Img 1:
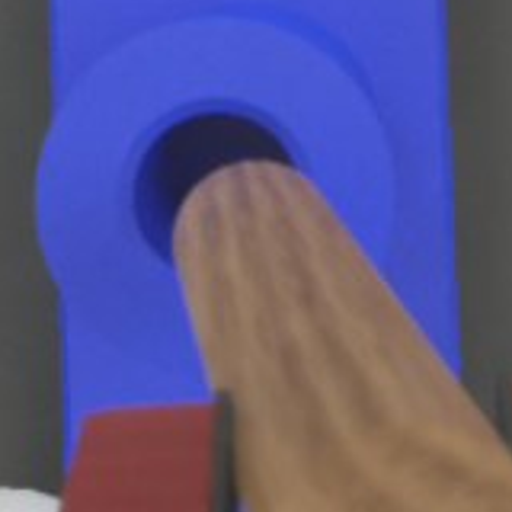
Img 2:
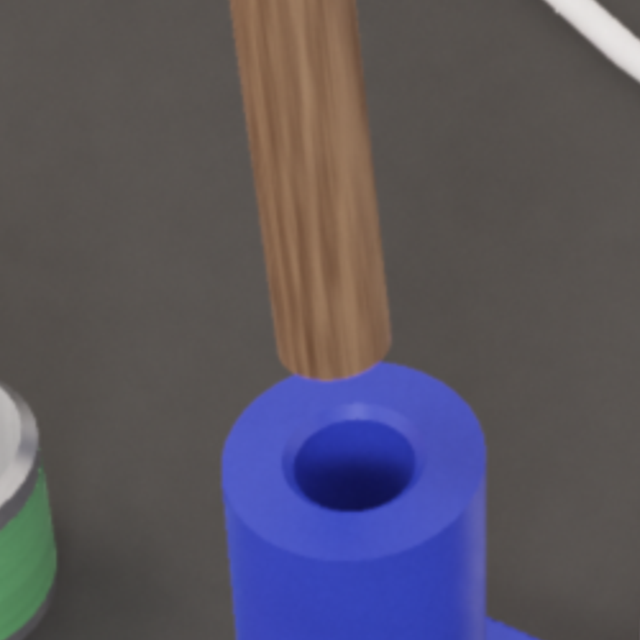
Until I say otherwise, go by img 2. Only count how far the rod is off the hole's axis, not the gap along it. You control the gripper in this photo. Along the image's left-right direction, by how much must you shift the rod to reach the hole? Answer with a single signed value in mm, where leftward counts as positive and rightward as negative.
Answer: -2 mm
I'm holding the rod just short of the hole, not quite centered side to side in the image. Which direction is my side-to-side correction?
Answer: Rightward.
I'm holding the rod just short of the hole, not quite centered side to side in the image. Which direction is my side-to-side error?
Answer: Leftward.
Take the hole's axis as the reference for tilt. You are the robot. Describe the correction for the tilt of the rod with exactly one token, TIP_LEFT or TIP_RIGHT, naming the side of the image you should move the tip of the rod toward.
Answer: TIP_LEFT
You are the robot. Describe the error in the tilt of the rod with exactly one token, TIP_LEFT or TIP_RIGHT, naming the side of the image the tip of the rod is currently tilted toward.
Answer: TIP_RIGHT
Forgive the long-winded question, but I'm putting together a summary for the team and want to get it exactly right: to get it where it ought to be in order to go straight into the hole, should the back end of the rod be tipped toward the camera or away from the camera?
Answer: Toward
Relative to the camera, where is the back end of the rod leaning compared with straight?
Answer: Away from the camera
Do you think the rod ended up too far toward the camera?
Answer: No
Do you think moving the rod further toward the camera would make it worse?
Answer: No
